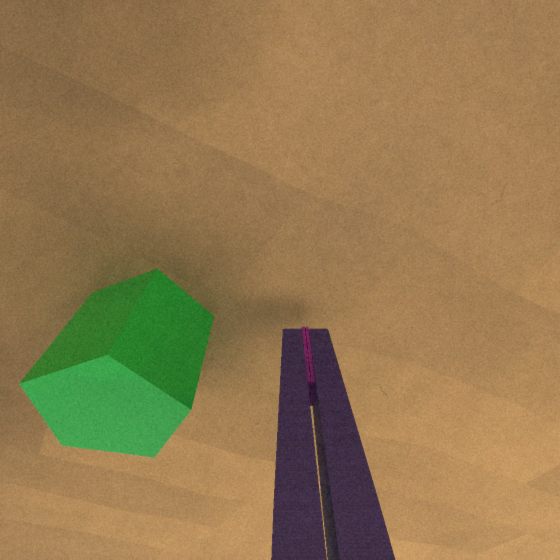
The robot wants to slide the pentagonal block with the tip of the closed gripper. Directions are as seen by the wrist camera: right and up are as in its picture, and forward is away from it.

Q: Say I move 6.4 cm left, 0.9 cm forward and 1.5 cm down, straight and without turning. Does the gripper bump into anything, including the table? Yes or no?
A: Yes

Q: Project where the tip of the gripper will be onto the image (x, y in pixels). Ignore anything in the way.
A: (137, 374)
